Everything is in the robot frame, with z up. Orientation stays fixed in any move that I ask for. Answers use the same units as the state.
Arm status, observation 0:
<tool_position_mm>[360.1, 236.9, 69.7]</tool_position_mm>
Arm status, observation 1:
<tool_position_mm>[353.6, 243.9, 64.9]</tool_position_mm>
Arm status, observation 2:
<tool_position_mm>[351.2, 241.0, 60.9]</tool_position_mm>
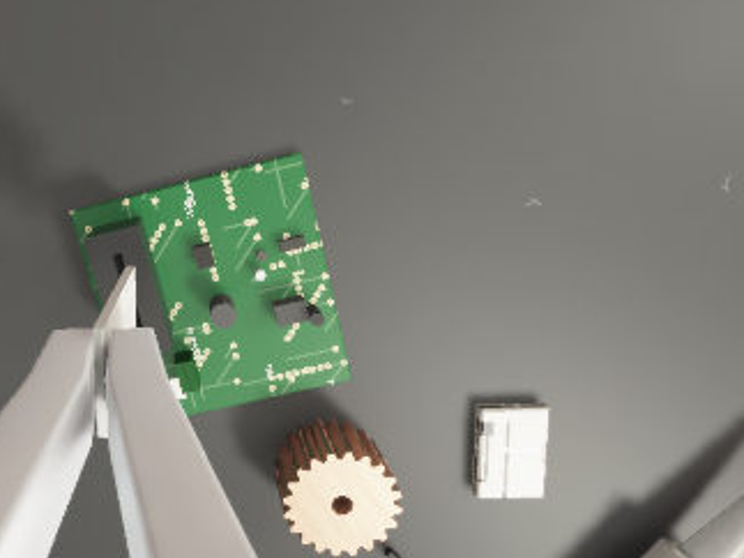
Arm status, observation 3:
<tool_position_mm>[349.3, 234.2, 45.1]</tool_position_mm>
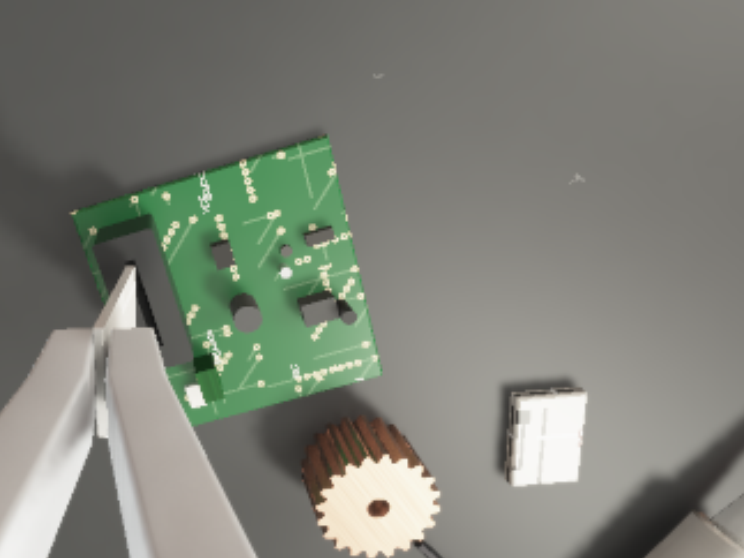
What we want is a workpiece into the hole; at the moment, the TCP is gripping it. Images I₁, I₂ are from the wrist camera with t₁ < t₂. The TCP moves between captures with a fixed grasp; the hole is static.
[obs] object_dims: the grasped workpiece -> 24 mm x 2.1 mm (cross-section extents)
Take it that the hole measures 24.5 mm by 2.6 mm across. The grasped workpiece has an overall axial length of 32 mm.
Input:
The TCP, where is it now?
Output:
[349.3, 234.2, 45.1]

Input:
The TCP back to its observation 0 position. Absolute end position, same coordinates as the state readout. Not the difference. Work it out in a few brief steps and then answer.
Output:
Now at [349.3, 234.2, 45.1]
Move by [10.8, 2.7, 24.6]
x: 349.3 + 10.8 = 360.1
y: 234.2 + 2.7 = 236.9
z: 45.1 + 24.6 = 69.7
Final answer: [360.1, 236.9, 69.7]
